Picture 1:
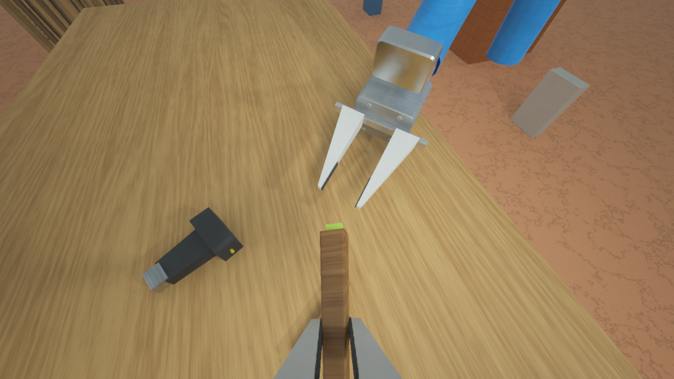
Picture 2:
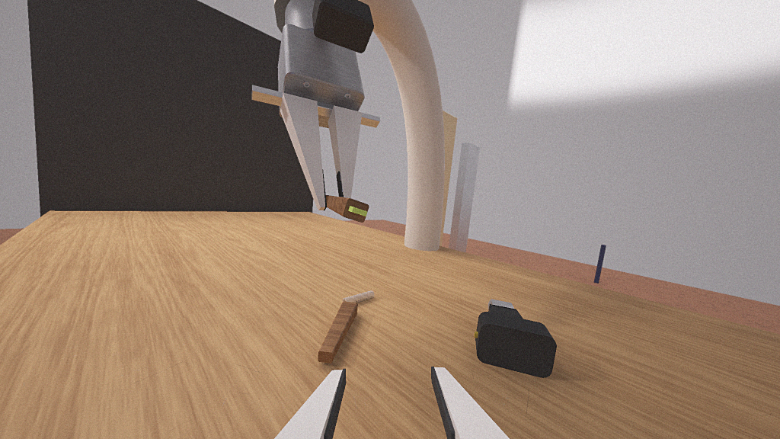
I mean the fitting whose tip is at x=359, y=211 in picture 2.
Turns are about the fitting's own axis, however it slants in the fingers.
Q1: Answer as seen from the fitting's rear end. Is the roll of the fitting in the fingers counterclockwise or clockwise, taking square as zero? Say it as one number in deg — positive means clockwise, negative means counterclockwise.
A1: -14
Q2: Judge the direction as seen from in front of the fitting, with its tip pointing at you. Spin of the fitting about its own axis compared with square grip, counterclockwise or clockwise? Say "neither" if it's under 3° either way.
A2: clockwise
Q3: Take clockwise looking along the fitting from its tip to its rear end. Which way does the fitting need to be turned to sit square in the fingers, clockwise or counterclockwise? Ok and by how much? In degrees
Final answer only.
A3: counterclockwise, 14°
